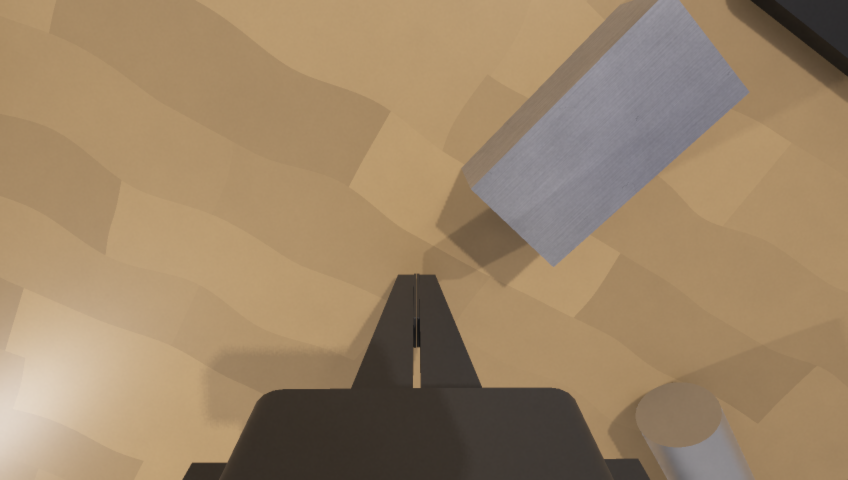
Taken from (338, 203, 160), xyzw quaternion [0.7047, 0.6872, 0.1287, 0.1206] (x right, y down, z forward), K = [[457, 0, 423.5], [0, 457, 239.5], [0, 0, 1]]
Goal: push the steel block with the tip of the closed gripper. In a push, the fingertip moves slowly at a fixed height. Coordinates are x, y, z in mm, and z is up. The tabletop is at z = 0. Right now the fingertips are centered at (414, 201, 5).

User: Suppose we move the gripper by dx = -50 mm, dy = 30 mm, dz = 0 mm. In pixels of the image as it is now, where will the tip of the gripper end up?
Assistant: (502, 150)

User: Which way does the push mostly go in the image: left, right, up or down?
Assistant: up

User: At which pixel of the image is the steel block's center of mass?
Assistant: (586, 135)

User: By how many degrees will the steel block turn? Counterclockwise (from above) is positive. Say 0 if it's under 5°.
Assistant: -13

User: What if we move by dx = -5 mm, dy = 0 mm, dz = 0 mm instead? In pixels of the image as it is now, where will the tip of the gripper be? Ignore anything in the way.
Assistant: (416, 274)

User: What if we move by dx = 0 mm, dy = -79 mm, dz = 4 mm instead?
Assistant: (200, 296)
